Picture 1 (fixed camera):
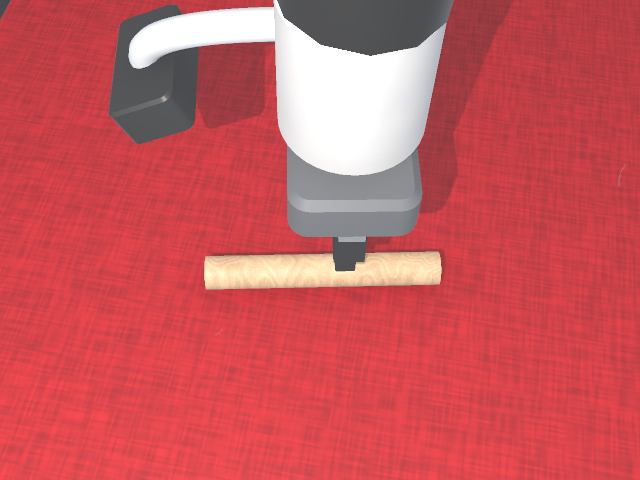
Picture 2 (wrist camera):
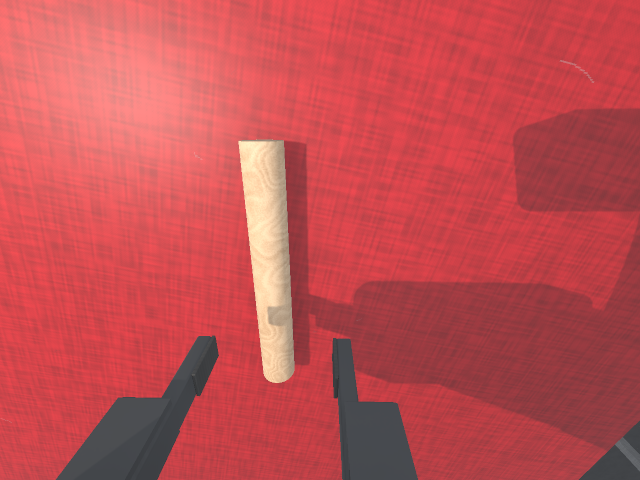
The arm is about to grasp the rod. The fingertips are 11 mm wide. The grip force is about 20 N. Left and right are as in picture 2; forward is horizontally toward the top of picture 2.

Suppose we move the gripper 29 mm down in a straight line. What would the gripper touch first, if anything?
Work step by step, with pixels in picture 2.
Path of the gripper's tip: [274, 346] to [284, 303]
Height above the table: 49 mm to 20 mm
Nothing is in the way.
Answer: Nothing
